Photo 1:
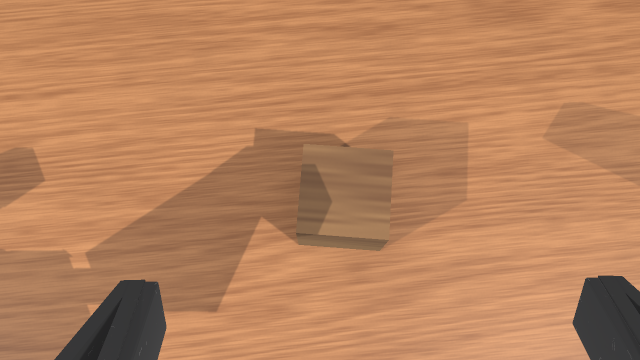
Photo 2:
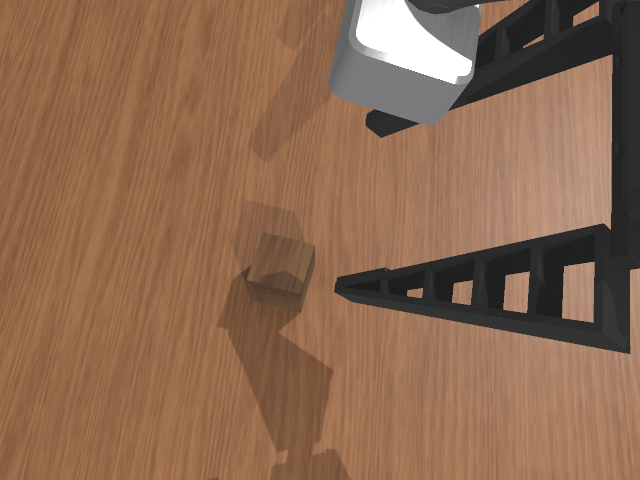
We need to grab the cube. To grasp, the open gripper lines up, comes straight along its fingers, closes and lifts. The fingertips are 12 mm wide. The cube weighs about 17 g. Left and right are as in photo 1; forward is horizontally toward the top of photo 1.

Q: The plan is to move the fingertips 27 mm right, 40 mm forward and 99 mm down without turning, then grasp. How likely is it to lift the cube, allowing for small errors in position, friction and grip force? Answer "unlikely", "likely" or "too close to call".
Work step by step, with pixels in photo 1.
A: Open fingertips: [314, 199] and [527, 197]
Their height above the table: 13 mm
Way in: a finger hits the cube at [312, 233].
Answer: unlikely

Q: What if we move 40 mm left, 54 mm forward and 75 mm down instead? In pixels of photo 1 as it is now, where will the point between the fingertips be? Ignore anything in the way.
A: [224, 141]

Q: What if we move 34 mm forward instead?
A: [367, 125]

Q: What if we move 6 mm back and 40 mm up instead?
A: [400, 336]

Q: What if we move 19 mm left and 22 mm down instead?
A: [276, 305]

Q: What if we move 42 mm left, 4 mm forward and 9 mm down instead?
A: [159, 282]

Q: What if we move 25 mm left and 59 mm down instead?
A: [264, 309]
